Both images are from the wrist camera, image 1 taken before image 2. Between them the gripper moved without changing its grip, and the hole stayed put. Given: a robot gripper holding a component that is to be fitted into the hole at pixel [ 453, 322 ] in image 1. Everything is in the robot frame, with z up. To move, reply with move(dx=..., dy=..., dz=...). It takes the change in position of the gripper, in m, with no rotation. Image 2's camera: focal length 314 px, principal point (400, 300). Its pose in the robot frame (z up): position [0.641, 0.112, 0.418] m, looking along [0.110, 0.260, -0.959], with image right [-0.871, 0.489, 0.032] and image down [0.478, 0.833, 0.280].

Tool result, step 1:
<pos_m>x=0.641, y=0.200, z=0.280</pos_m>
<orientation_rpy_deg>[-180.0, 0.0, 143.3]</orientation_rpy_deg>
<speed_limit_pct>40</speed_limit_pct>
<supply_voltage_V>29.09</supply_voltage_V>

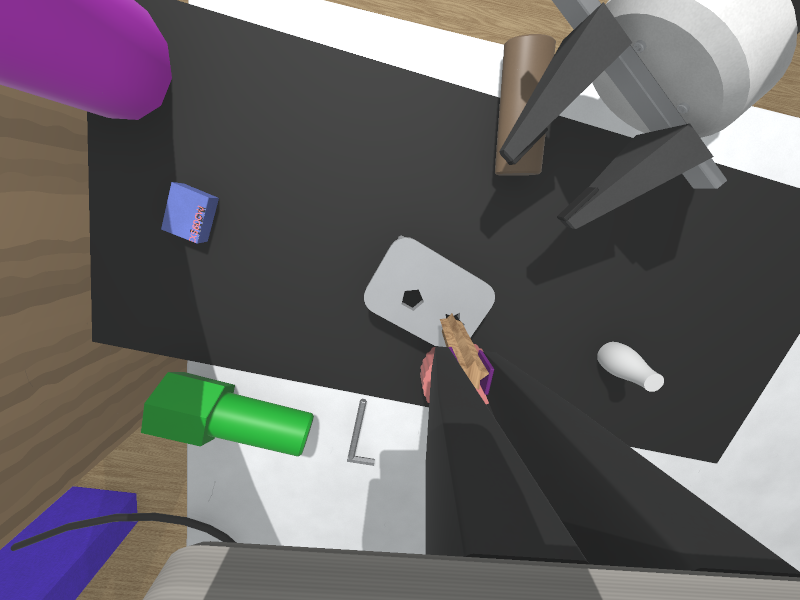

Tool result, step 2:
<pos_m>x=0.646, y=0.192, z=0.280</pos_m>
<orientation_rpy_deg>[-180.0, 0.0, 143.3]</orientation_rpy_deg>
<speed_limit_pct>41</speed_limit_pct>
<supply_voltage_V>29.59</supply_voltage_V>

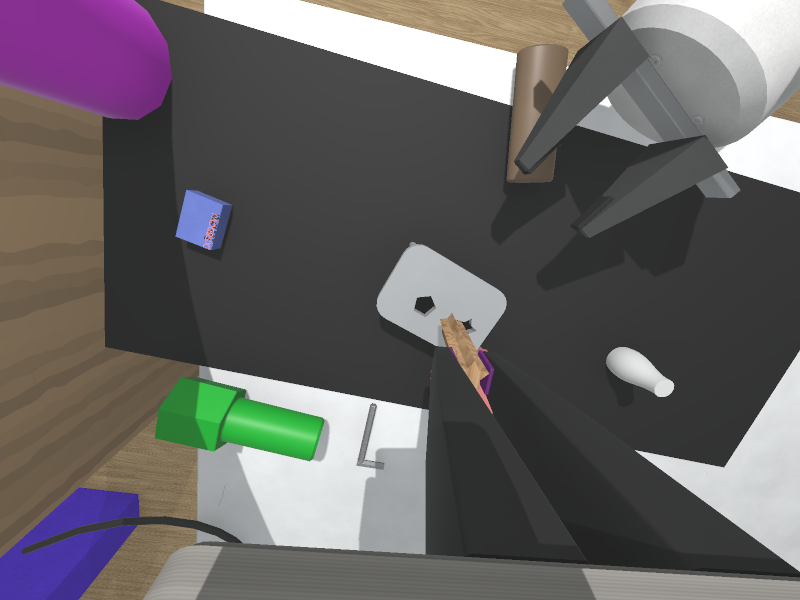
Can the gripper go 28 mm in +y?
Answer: move(dx=0.000, dy=0.028, dz=0.000)

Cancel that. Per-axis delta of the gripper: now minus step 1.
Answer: x=0.005, y=-0.008, z=0.000
